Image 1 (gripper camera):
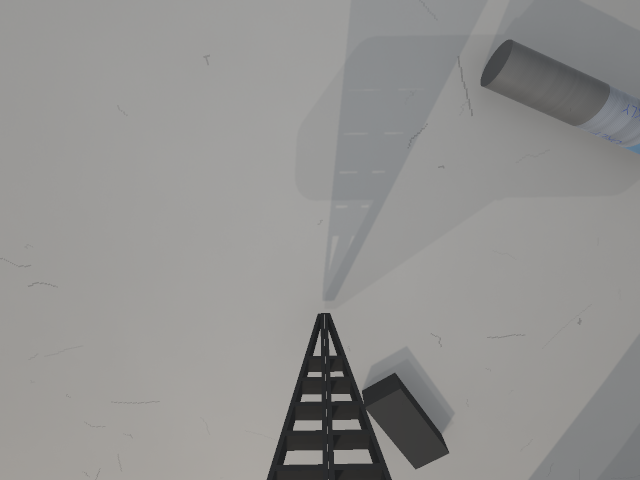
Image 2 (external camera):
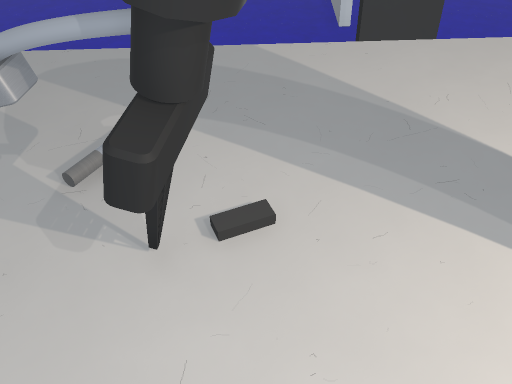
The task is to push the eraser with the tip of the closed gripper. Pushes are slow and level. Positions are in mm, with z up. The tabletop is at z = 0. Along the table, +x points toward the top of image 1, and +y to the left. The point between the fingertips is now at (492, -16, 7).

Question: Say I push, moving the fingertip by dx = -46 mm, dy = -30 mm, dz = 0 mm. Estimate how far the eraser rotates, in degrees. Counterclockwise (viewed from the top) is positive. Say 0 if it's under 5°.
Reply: 0

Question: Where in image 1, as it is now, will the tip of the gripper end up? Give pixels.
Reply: (382, 396)

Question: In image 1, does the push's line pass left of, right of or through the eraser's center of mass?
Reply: Through it
